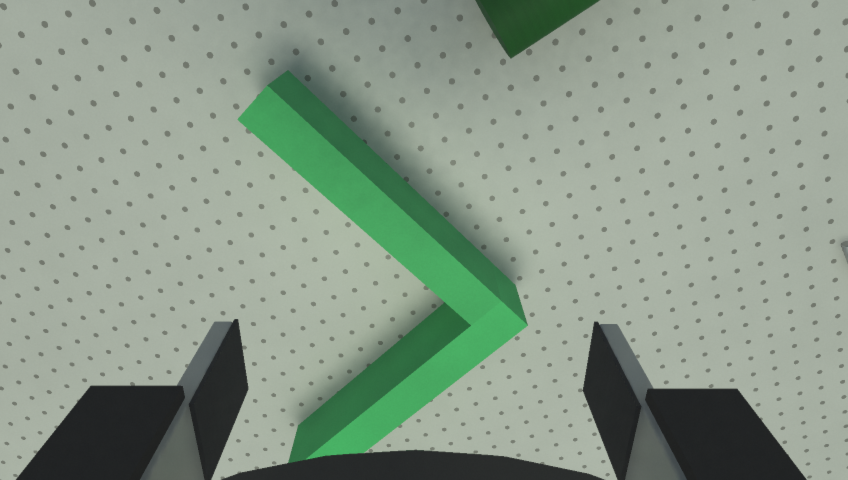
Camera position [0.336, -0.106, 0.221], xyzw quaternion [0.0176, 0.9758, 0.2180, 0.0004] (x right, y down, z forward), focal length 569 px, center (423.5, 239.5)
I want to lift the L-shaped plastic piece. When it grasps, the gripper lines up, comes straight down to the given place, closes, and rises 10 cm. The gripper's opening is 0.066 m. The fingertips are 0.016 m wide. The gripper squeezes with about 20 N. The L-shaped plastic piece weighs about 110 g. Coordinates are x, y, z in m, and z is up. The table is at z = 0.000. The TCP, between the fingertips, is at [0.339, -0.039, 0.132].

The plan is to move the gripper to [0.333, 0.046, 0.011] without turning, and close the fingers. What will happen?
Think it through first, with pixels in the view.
Open fingertips: [365, 344] and [512, 345]
Their height above the table: 0.011 m
Way in: clear.
The fingers overlap it by 0.022 m from their tips.
Width at the pads: 0.037 m
Once gripped, the pads press on it head-on.
Weight: about 110 g
Center of mass: [391, 304], 0.031 m horizontally from the middle of where it's gripped
The pads can hold that.
Answer: It's held firmly, and lifts cleanly.
